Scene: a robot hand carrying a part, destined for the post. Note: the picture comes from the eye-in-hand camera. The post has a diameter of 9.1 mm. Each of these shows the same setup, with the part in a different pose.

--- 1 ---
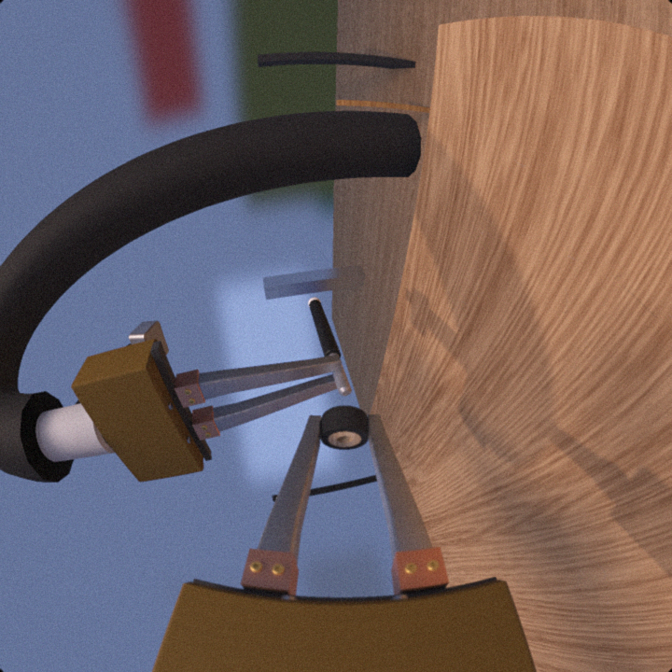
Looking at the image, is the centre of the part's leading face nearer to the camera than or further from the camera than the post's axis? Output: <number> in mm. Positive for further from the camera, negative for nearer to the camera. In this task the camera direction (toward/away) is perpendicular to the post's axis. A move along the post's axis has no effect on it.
+2.2
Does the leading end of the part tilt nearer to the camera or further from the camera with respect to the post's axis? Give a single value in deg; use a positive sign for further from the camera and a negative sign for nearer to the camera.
-8
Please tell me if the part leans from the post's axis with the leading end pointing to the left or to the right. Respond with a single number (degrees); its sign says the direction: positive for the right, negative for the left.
+14

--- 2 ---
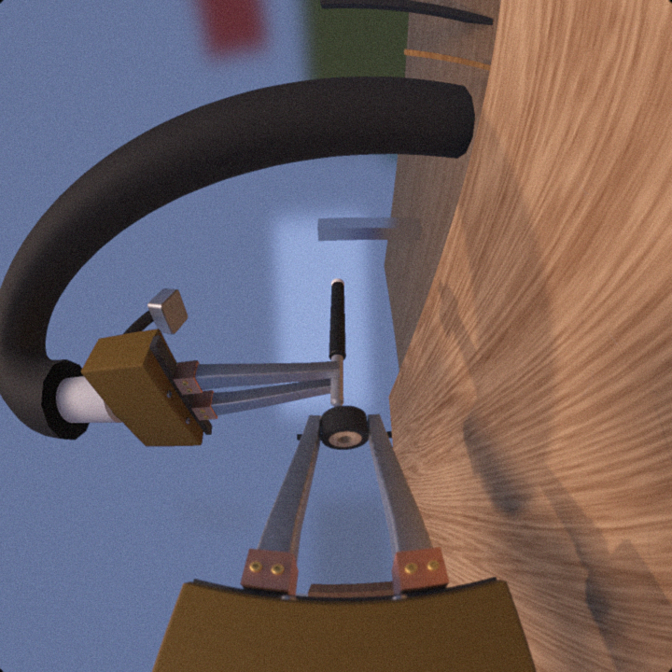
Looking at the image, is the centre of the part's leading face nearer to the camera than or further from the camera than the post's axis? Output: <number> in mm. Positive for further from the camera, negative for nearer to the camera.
-3.0
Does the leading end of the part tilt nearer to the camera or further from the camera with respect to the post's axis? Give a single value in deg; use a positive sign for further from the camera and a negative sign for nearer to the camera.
0
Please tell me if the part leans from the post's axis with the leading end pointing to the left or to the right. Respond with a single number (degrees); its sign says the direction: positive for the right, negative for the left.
-3

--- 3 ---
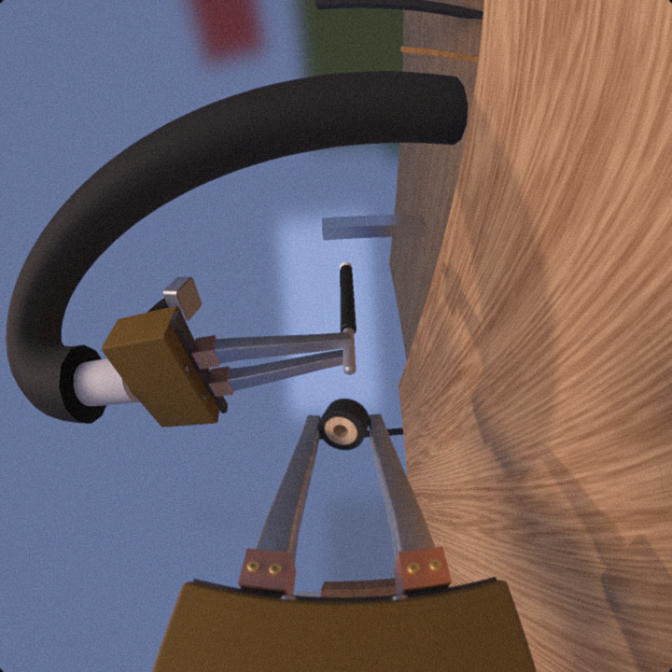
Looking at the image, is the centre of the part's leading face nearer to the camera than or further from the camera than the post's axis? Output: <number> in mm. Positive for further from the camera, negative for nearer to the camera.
+5.4
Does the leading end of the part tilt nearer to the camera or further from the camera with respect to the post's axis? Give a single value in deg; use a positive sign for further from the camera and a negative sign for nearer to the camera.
+26
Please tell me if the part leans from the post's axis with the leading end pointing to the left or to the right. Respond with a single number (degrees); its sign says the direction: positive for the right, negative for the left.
+15

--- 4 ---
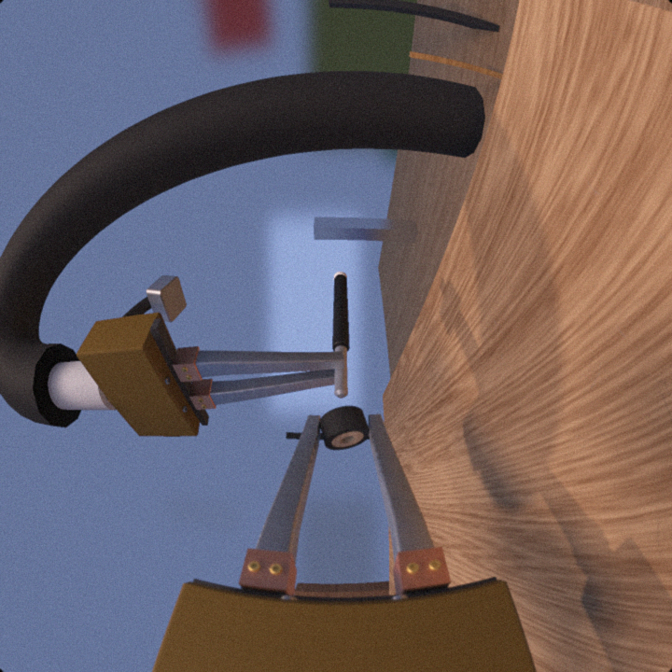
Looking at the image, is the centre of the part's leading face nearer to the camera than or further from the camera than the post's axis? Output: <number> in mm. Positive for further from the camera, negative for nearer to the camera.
+3.9
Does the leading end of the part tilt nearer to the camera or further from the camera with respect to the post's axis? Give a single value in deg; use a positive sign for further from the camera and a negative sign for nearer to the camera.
-3
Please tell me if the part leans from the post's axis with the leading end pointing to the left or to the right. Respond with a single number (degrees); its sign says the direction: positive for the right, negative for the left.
-14
